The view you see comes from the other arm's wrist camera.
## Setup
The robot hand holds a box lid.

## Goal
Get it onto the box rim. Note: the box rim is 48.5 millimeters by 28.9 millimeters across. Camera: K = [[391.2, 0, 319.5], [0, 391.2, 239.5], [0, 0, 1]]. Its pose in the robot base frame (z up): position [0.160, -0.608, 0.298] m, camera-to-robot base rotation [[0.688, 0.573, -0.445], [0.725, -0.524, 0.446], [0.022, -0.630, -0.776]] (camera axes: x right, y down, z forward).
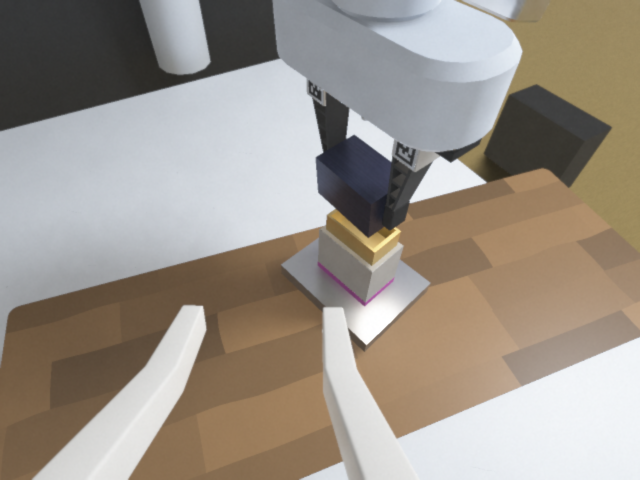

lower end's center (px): [360, 202]
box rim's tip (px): [363, 222]
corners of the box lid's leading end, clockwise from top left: [317, 192], [353, 170], [404, 212], [368, 238]
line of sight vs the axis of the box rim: 42 degrees
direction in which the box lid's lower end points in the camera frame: [0.05, 0.58, 0.82]
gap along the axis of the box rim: 19.0 mm
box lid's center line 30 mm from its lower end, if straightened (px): [364, 170]
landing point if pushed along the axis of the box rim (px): [357, 220]
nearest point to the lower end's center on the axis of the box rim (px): [366, 205]
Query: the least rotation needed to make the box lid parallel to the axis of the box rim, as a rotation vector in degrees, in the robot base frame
[-5, 0, 0]
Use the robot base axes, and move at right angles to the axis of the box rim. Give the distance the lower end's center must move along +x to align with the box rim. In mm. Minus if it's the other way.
4.5
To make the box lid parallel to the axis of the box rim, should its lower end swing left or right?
left
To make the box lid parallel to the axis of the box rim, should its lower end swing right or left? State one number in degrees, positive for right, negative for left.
-3
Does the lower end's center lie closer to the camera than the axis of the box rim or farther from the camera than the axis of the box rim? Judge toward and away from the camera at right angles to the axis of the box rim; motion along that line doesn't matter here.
farther
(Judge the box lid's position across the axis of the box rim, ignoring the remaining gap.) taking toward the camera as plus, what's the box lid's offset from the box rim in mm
-1.6 mm
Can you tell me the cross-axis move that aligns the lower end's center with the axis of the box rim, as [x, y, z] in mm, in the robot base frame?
[4.5, 1.3, 0.0]
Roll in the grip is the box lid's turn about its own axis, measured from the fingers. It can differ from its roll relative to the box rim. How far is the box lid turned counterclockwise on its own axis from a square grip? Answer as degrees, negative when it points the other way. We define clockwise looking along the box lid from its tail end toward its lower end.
0
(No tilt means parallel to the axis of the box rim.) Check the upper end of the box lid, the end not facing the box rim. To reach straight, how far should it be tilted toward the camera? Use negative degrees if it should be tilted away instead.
-4°
